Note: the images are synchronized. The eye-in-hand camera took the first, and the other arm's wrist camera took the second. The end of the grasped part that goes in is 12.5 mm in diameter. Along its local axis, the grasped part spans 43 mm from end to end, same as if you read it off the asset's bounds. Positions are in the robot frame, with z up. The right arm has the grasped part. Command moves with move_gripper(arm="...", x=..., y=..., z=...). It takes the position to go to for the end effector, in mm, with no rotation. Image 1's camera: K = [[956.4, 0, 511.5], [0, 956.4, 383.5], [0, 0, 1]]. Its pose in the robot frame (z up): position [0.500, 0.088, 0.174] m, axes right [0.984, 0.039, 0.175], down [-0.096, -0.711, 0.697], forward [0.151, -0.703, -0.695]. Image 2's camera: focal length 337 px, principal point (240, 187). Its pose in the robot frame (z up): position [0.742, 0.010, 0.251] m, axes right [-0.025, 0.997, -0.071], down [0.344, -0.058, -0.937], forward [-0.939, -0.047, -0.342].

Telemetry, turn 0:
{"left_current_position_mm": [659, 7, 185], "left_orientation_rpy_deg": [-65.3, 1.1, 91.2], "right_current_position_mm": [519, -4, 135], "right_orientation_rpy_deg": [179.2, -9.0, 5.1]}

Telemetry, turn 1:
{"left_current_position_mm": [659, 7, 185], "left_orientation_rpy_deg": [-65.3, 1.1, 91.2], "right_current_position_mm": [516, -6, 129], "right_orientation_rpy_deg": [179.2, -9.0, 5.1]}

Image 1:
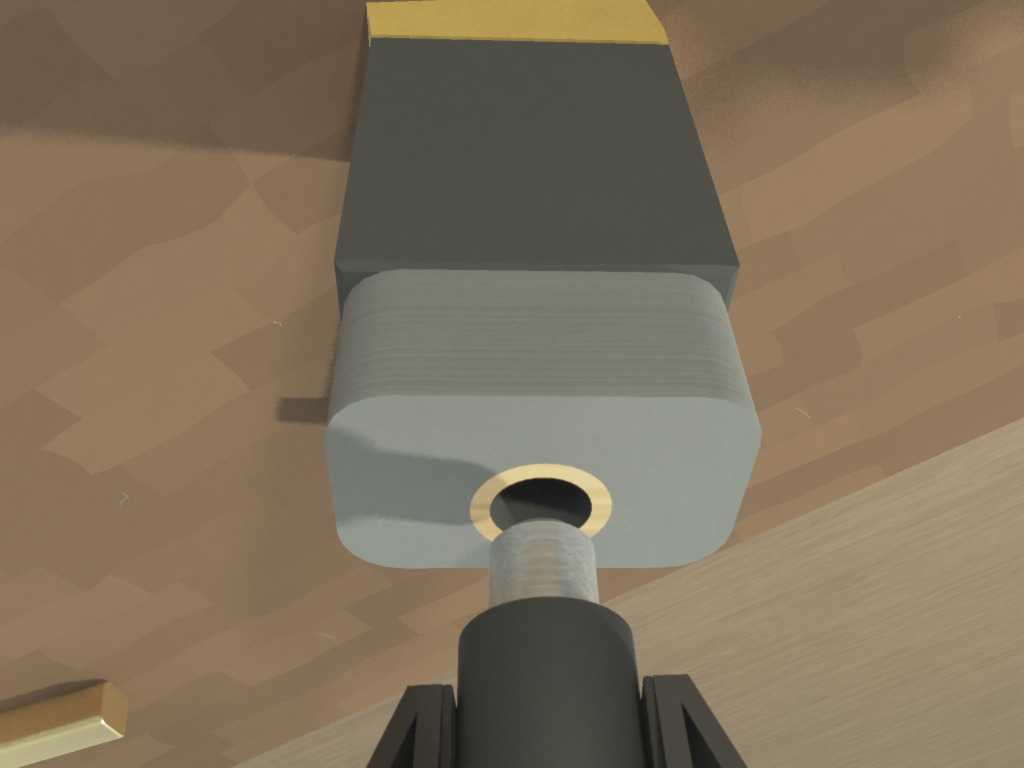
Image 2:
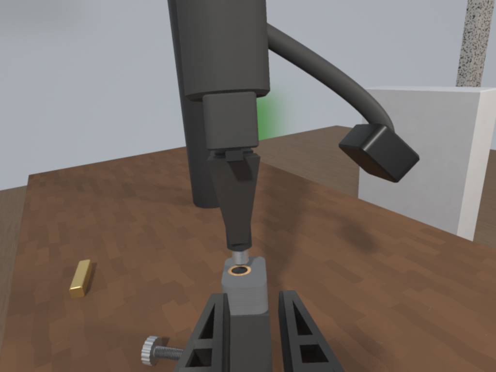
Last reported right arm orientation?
[179.2, -9.0, 5.1]

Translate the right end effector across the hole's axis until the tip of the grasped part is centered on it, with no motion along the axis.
move_gripper(arm="right", x=516, y=-7, z=129)
